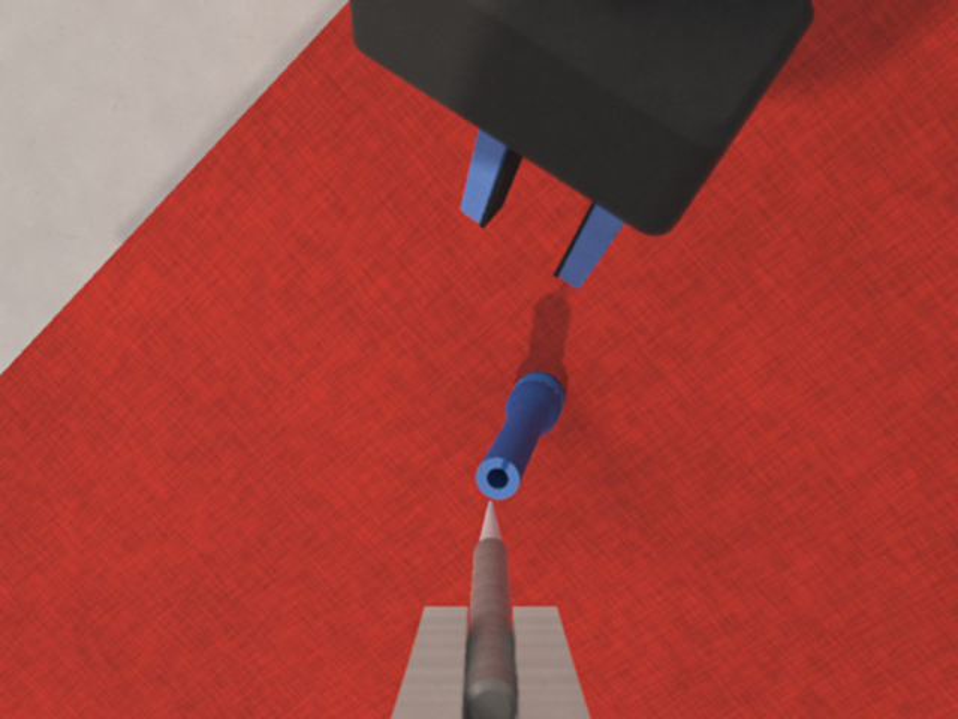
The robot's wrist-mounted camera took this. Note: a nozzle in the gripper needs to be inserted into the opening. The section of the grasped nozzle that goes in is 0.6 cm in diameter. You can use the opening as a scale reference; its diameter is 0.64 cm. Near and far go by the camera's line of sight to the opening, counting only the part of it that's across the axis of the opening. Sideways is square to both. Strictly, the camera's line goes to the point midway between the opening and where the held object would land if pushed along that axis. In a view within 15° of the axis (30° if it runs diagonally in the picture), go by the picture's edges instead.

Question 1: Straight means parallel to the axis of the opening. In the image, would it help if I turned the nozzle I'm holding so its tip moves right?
Yes

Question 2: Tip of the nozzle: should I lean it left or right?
Right.

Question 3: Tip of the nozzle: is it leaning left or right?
Left.

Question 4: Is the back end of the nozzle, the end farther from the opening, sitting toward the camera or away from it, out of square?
Toward the camera

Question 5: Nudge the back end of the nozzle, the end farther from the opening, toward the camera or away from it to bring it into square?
Away from it

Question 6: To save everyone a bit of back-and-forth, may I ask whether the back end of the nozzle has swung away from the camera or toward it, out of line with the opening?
Toward

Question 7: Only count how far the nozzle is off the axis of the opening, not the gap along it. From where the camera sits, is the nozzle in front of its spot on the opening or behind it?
behind

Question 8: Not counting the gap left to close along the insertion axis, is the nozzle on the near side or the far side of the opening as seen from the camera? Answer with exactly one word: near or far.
far
